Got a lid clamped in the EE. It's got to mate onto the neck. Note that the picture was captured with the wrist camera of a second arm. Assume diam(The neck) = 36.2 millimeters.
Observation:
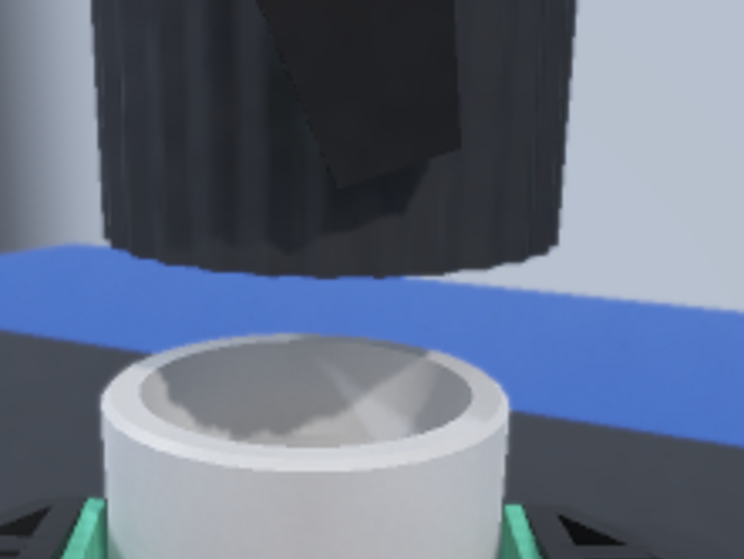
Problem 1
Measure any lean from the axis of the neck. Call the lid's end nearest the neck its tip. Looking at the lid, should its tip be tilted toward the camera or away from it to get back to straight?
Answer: away
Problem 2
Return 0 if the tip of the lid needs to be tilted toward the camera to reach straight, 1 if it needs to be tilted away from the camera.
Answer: 1
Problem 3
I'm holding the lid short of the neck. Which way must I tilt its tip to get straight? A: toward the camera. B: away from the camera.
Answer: B
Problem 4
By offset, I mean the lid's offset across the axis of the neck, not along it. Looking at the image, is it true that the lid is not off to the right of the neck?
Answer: No
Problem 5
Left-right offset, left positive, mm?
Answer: -2.1 mm
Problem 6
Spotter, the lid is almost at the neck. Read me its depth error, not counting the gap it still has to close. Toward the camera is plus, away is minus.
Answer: -11.8 mm
